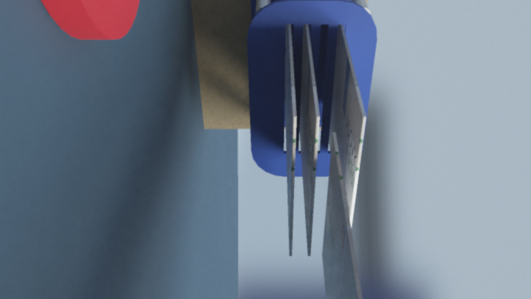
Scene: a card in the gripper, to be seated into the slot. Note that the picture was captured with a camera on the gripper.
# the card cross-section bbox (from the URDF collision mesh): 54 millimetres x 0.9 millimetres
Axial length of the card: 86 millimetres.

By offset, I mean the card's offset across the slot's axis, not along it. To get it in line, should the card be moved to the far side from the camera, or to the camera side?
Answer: To the camera side, 13.8 mm.
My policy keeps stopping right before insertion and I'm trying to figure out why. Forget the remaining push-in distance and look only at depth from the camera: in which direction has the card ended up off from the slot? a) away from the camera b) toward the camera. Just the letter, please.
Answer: a
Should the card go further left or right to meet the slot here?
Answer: right
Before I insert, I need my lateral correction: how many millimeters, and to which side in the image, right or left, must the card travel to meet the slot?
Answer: 1.9 mm, right
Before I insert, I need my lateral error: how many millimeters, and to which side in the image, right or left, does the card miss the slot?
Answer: 1.9 mm, left
